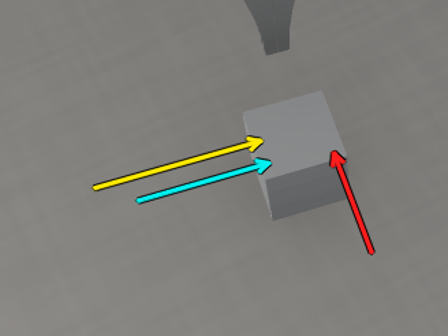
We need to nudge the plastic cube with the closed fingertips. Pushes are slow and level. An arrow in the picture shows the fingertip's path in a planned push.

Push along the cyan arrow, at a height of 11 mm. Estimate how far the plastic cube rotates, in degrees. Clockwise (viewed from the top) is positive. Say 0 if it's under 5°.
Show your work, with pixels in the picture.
The push goes from (138, 200) to (268, 163).
In the picture, it goes mostly right.
The center of mass is at (297, 156).
The push's line passes through the center of mass.
Pushing right, through the center of mass, slides it with almost no turn.
Answer: 0
